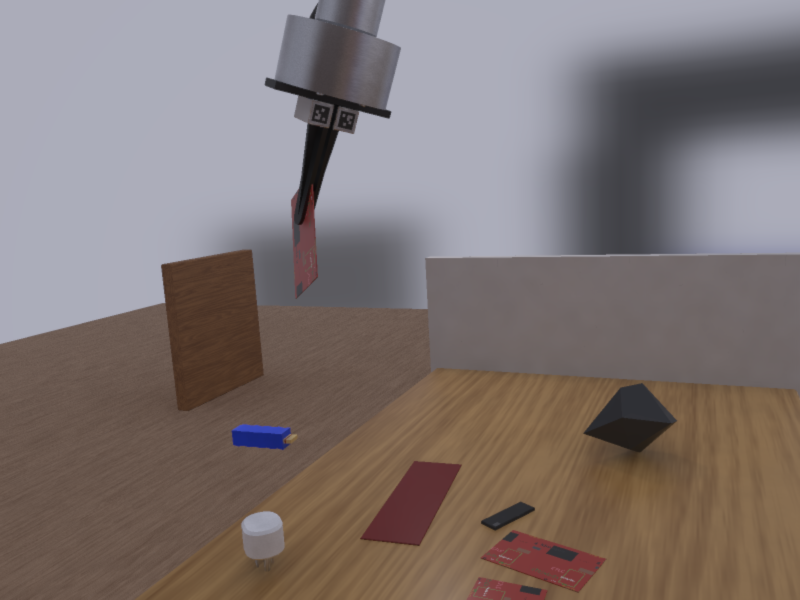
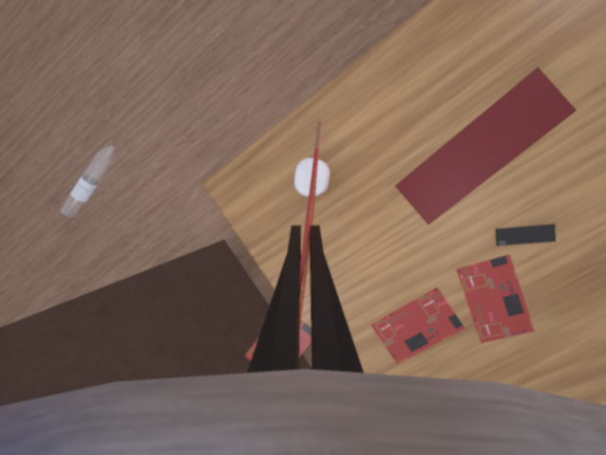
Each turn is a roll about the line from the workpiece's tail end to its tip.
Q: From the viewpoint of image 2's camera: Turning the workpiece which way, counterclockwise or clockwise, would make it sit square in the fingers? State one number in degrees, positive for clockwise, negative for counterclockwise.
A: -7
